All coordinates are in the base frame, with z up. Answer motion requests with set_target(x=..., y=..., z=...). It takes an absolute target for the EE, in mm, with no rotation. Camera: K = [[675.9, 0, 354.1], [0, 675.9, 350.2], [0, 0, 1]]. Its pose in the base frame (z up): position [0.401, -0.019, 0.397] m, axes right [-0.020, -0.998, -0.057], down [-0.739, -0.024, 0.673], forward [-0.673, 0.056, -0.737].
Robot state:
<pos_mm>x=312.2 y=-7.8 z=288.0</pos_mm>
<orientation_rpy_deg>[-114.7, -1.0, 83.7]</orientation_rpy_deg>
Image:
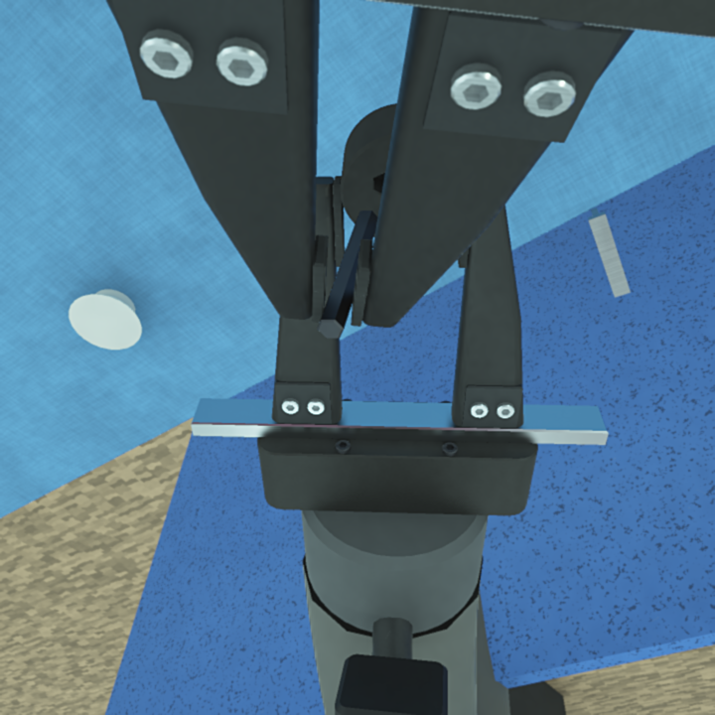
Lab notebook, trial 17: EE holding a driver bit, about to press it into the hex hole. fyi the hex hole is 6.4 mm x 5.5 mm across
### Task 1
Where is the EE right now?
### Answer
x=312.2 y=-7.8 z=288.0

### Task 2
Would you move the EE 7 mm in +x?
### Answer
set_target(x=319.2, y=-7.8, z=288.0)
